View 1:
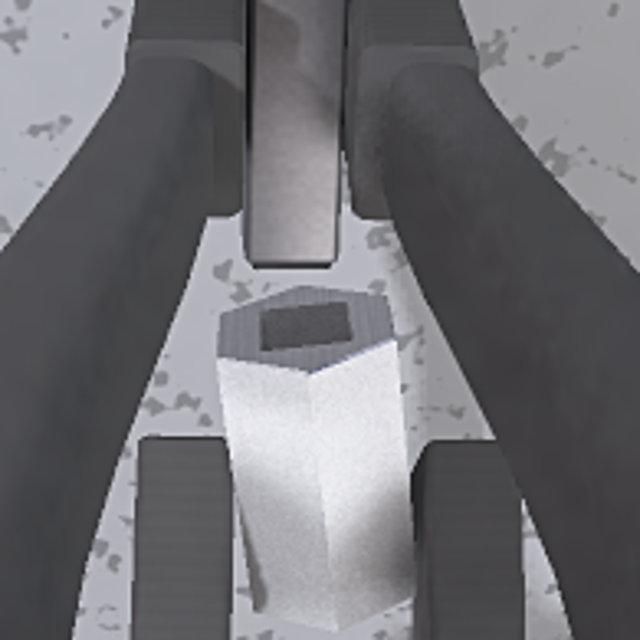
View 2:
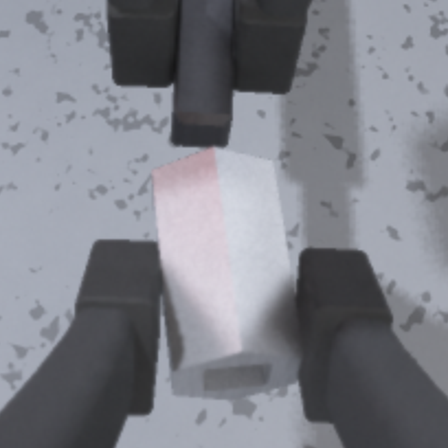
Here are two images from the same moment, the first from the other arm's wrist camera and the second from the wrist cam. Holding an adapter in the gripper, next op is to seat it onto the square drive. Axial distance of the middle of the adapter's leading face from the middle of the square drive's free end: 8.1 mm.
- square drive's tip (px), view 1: (288, 255)
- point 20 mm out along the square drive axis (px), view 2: (196, 246)
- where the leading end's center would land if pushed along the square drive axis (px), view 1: (306, 254)
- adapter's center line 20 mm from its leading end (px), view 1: (323, 484)
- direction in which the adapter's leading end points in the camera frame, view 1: [-0.13, -0.95, -0.29]
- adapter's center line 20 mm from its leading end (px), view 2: (226, 297)

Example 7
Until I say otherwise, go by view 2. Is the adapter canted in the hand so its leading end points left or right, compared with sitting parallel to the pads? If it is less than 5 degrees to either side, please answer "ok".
left
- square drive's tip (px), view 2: (200, 136)
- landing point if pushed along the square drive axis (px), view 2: (212, 138)

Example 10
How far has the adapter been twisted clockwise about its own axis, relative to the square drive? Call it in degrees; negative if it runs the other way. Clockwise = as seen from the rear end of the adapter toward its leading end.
-3

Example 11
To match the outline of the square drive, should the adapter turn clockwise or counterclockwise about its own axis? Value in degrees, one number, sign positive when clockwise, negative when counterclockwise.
3

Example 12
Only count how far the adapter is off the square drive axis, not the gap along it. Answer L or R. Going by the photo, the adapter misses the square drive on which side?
R

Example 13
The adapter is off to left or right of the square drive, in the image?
Right
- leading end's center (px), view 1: (304, 325)
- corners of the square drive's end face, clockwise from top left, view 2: (177, 121), (227, 124), (222, 151), (174, 147)
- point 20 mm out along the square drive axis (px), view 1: (283, 425)
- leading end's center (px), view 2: (211, 181)
